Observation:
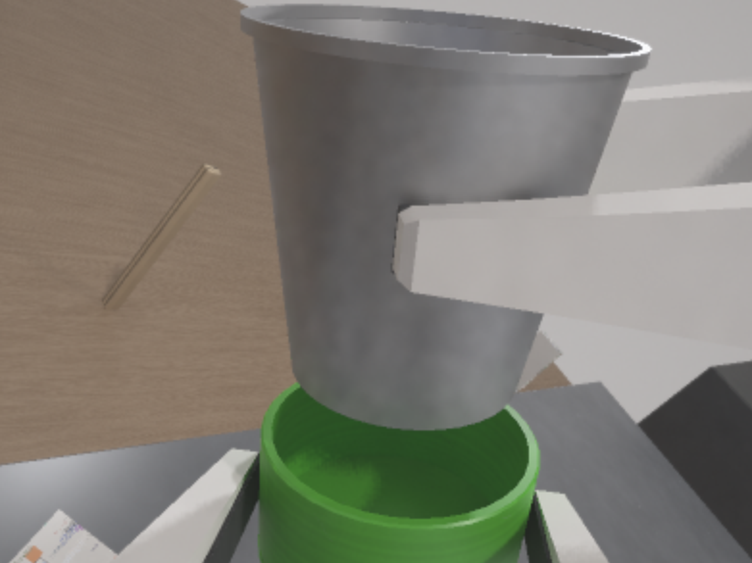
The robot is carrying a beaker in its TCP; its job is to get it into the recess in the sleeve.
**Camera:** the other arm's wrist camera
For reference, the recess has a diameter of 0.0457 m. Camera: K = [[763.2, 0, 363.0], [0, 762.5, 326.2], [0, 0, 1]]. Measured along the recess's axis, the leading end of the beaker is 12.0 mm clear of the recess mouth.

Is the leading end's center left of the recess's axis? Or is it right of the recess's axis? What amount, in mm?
0.8 mm left
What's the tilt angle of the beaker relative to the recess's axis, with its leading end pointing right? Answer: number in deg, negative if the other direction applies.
0
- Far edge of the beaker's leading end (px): x=410, y=317
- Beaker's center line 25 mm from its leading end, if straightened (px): x=420, y=230
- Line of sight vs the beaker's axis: 61°
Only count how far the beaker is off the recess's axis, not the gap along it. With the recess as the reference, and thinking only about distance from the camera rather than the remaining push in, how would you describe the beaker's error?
Further from the camera than the target
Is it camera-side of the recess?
No.
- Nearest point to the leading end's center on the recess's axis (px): x=407, y=373
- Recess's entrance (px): x=400, y=431
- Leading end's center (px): x=403, y=365
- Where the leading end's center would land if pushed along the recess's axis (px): x=396, y=423
